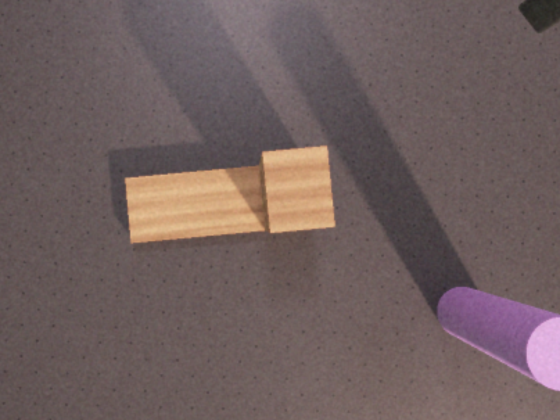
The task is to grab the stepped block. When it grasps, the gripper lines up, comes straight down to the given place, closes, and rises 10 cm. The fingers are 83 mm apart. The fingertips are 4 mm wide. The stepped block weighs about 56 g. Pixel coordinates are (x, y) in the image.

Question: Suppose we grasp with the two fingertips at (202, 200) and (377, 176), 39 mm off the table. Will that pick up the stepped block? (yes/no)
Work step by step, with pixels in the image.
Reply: Way in: clear.
The fingers overlap it by 34 mm from their tips.
Width at the pads: 26 mm
Once gripped, the pads press on it head-on.
Weight: about 56 g
Center of mass: (262, 196), 13 mm horizontally from the middle of where it's gripped
The pads can hold that.
Answer: yes
